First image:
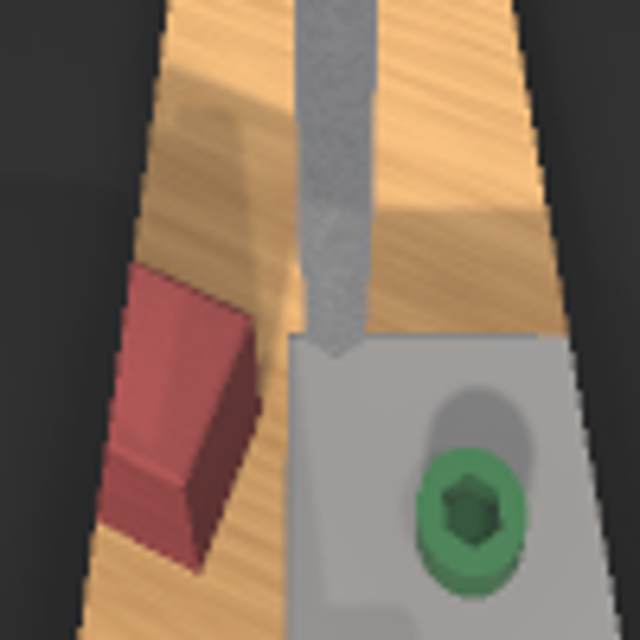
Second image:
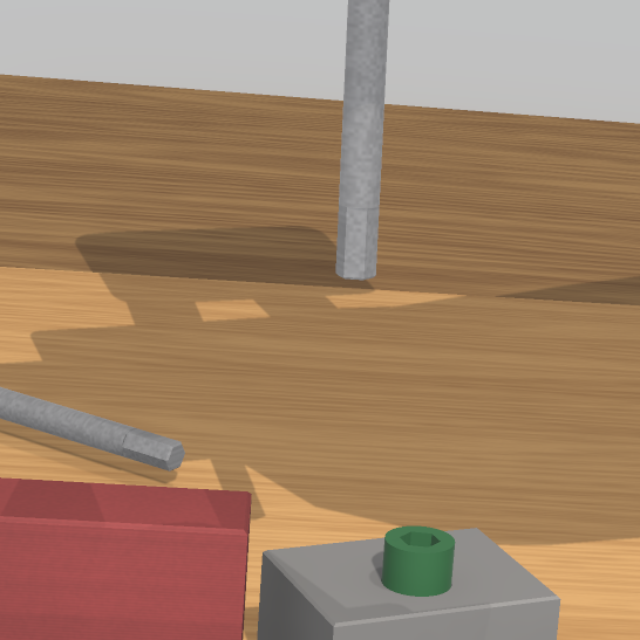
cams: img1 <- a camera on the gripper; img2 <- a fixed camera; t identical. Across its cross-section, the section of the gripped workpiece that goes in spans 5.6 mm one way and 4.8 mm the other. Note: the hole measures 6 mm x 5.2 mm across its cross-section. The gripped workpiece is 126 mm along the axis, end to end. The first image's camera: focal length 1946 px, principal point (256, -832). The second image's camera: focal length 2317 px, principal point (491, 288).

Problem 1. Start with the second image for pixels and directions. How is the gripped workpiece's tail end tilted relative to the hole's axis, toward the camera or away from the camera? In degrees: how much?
away, 4°
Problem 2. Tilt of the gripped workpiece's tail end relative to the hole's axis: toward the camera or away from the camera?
away
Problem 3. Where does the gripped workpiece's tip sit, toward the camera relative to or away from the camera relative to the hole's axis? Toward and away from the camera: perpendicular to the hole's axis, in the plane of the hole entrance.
toward
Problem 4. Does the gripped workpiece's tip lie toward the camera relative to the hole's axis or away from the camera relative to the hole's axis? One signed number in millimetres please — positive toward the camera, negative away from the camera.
3.4
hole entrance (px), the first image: (471, 510)
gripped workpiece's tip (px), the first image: (335, 323)
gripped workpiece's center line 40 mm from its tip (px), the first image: (335, 48)
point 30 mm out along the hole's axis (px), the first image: (485, 395)
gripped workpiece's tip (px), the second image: (355, 276)
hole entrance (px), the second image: (419, 539)
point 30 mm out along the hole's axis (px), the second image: (436, 340)
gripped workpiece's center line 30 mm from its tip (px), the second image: (366, 58)
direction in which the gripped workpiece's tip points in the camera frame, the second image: [-0.06, 0.98, 0.20]
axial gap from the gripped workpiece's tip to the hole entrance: 39.4 mm
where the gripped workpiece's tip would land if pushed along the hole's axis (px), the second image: (336, 542)
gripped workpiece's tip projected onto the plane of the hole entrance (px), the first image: (338, 483)
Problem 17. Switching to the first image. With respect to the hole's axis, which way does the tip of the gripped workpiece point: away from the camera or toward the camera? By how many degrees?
toward, 5°
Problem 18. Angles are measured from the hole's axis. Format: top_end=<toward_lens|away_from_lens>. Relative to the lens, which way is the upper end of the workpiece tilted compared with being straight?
top_end=away_from_lens
